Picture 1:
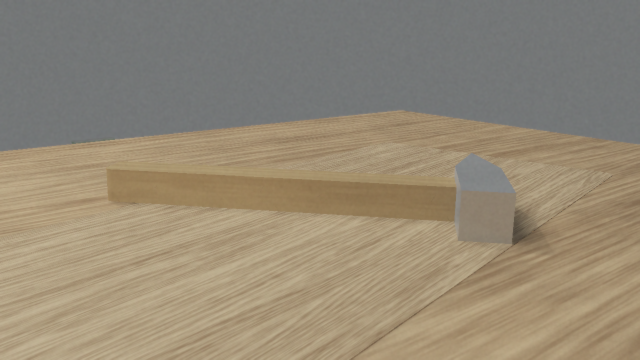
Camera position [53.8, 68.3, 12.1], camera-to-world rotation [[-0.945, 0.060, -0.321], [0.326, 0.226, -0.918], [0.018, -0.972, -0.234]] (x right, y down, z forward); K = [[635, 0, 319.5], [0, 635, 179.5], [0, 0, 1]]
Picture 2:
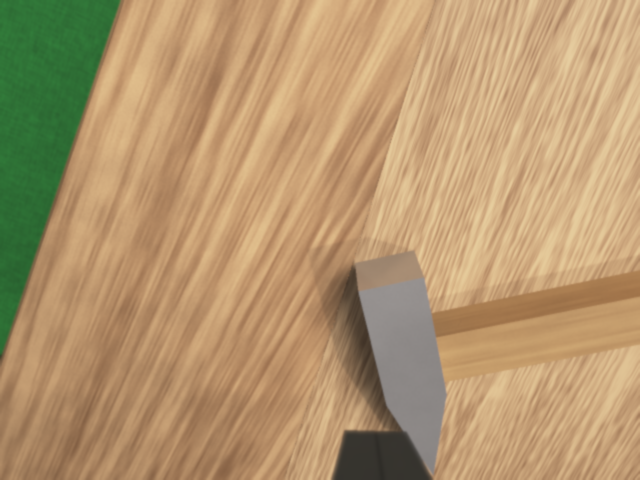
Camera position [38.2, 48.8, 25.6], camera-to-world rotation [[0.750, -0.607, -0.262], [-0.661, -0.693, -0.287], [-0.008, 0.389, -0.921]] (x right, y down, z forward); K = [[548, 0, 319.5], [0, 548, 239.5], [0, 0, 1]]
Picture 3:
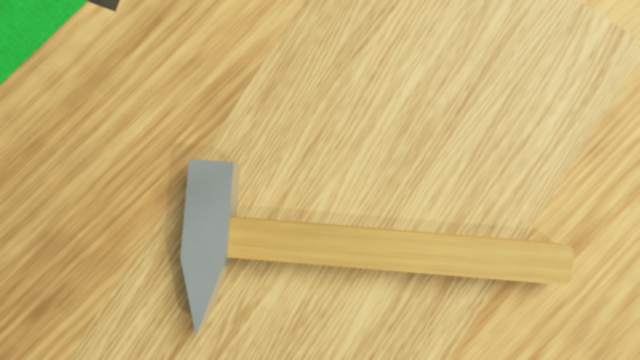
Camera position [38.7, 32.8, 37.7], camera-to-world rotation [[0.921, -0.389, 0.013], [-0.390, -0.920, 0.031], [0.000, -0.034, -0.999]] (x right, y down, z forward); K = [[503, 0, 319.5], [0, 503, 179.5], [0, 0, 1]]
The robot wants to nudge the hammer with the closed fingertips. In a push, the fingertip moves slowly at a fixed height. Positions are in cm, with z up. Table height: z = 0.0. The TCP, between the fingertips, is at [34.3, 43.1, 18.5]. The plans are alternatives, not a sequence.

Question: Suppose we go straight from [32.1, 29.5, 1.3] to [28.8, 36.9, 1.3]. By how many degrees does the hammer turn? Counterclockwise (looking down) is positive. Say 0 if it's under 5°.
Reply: -37

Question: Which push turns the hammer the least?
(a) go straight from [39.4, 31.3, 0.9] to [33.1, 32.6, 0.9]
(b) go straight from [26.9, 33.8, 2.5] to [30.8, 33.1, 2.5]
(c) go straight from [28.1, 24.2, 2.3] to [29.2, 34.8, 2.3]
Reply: (b)
